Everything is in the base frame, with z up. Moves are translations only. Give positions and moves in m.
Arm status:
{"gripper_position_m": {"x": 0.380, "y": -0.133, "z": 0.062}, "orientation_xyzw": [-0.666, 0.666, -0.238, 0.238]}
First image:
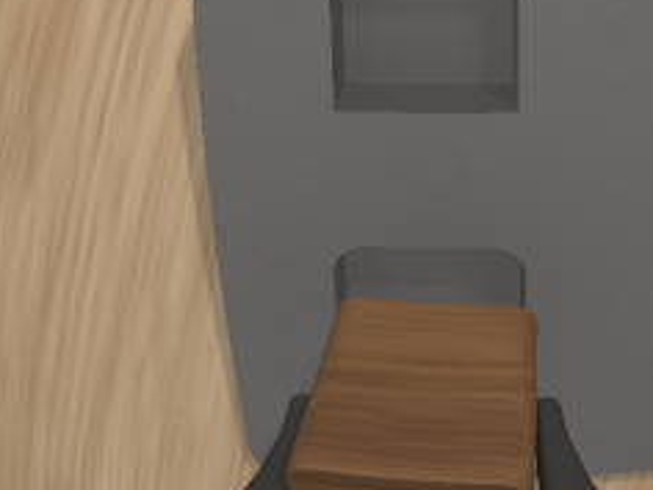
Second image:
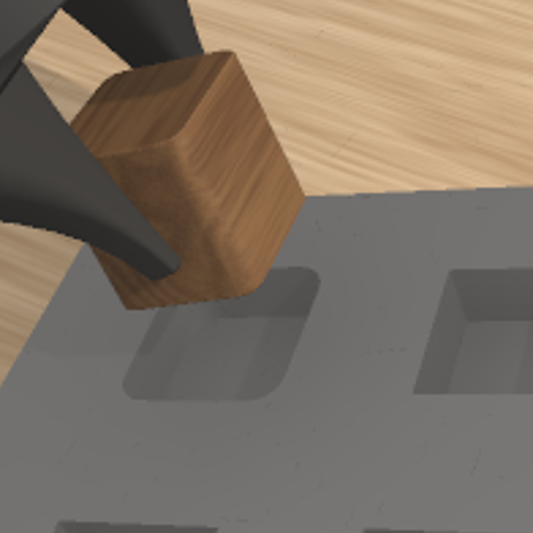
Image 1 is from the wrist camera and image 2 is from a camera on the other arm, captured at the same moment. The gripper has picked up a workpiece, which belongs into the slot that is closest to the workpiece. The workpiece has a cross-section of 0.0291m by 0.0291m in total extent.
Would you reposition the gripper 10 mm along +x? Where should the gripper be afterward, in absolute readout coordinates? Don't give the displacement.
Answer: {"x": 0.390, "y": -0.133, "z": 0.062}
